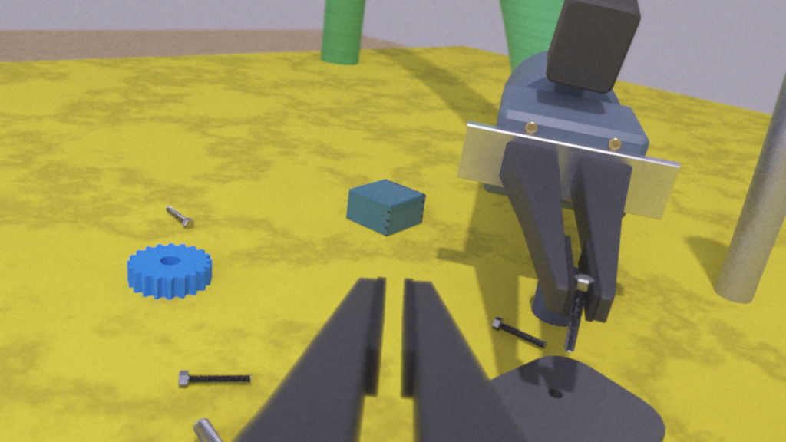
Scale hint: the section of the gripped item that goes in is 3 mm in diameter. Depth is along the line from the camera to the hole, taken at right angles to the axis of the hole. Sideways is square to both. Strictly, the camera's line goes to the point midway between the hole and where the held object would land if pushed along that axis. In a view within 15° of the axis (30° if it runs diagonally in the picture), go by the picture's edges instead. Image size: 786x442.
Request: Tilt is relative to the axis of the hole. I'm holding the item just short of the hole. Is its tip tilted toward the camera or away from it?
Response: Toward the camera.
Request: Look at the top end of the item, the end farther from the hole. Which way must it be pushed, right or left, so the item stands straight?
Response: Right
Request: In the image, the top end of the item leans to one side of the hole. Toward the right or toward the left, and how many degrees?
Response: Toward the left, 3°
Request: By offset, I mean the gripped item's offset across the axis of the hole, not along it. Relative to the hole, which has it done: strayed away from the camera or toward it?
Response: toward
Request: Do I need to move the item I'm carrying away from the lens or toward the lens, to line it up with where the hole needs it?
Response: I need to move it away from the lens.
